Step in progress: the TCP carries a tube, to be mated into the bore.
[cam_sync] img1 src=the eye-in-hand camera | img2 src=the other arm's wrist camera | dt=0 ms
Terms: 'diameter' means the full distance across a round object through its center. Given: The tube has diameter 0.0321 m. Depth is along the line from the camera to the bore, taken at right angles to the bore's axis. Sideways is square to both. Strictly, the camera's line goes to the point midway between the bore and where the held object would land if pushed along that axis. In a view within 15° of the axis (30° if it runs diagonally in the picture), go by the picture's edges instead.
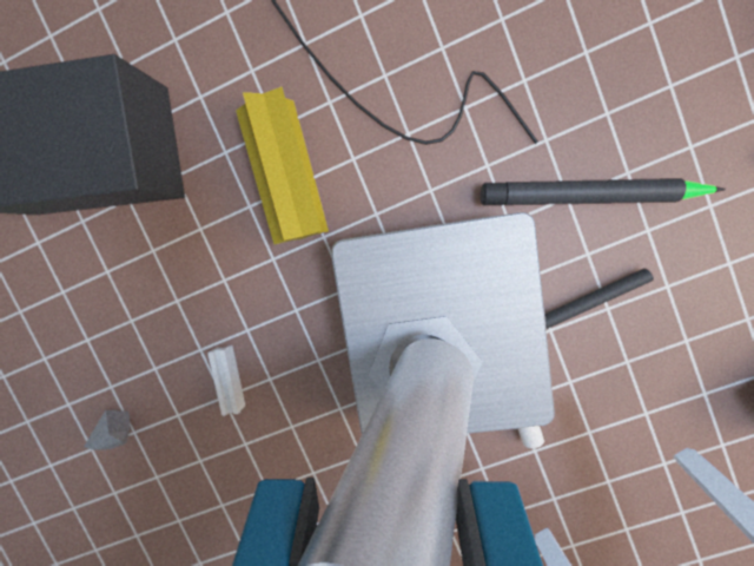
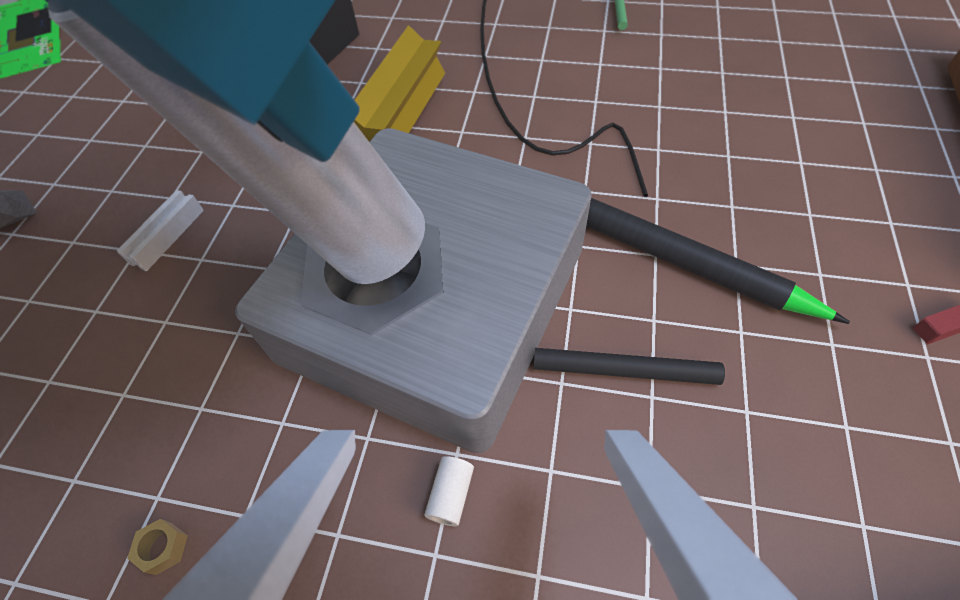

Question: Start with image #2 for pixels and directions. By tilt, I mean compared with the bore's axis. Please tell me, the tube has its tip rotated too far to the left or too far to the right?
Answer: Too far to the right.
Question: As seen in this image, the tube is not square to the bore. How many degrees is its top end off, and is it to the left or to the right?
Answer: 19 degrees, to the left
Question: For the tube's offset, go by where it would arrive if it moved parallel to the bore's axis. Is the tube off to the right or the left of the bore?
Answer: It's off to the right.
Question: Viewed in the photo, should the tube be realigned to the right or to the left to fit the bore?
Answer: Left
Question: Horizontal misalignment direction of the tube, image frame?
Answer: right
